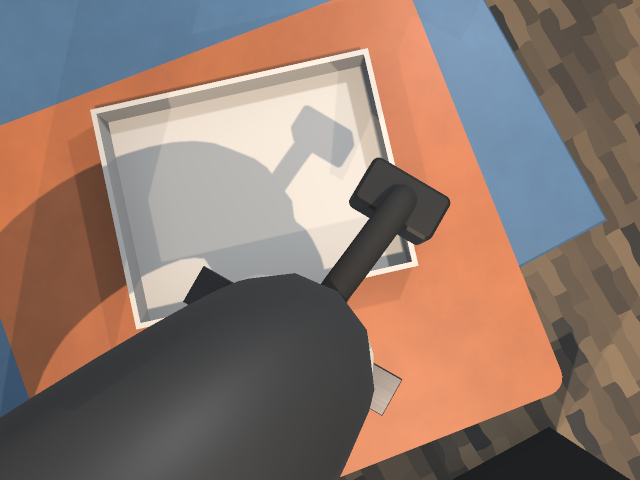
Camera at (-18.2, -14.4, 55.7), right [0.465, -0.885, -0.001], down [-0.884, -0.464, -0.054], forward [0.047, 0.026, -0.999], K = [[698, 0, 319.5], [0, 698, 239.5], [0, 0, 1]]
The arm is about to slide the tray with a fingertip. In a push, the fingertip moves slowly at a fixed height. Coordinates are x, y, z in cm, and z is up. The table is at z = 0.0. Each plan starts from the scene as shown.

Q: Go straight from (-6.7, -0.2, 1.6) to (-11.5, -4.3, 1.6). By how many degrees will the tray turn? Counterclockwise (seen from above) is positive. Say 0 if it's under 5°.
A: 0

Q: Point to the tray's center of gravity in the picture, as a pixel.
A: (256, 191)

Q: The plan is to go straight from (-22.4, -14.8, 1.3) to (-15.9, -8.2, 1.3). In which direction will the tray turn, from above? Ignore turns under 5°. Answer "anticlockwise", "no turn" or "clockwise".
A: no turn

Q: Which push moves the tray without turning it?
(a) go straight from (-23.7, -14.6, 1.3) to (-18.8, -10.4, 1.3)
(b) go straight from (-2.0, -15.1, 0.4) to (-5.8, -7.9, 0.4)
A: (a)

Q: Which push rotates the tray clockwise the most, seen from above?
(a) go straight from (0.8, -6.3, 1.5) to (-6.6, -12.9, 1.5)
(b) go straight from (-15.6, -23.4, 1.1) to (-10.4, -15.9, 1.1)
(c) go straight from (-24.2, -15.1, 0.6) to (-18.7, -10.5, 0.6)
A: (a)

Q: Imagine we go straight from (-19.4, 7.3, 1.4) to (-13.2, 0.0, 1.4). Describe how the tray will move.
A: It slides, and turns clockwise by about 15° (seen from above).

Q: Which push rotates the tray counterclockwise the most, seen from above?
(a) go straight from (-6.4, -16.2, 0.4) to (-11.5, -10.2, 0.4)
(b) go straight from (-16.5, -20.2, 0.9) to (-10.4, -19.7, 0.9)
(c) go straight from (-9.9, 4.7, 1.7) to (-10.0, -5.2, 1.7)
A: (b)
